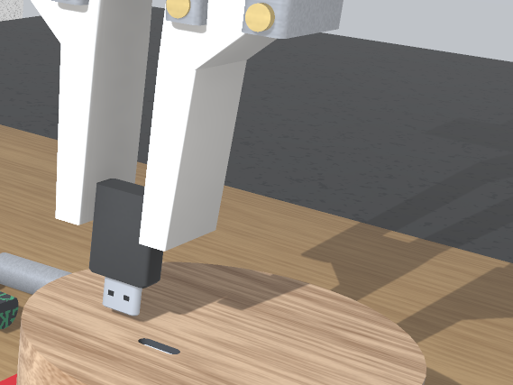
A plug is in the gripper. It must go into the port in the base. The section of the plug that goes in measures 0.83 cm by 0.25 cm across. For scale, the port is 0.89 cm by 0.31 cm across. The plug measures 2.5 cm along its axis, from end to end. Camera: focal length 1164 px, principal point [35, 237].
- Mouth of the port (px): [159, 346]
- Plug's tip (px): [120, 309]
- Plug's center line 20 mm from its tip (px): [130, 213]
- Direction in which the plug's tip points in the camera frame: [-0.07, 0.94, 0.32]
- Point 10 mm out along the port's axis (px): [164, 296]
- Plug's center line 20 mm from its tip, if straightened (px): [130, 213]
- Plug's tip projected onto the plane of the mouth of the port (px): [119, 319]

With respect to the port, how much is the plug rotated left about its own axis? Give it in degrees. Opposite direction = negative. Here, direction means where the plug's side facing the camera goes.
-0.3

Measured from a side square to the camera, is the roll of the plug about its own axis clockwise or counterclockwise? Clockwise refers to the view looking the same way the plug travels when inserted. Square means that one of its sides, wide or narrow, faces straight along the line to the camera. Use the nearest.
Clockwise

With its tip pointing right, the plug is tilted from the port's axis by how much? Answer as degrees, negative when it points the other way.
0.0

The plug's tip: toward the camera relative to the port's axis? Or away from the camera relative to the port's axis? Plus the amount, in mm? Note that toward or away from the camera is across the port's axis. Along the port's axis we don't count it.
Away, 11.1 mm

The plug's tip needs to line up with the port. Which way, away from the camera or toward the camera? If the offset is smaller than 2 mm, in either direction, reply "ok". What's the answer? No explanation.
Toward

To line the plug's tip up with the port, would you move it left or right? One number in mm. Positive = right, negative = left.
8.0

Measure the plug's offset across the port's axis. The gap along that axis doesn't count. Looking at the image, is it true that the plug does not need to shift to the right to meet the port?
No
